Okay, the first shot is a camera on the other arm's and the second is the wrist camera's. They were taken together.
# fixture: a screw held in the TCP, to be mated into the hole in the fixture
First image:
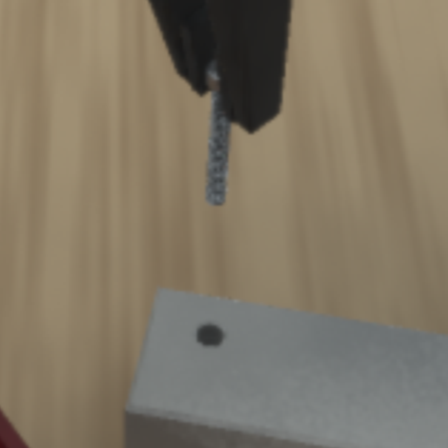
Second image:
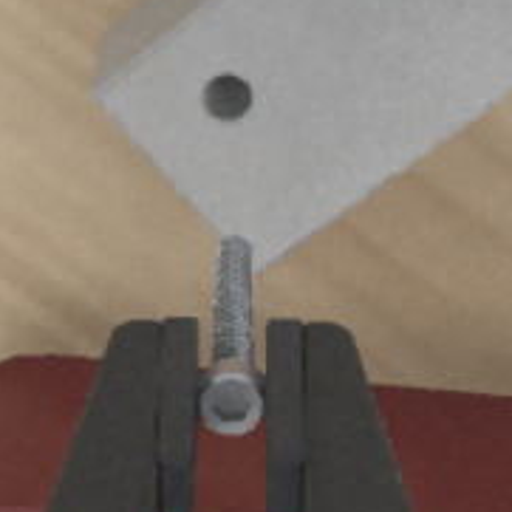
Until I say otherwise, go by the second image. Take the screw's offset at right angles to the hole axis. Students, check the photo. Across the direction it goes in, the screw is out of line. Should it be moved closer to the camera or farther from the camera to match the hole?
Closer

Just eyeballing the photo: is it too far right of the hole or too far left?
It's too far right.

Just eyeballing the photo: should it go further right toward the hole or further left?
It should go further left.
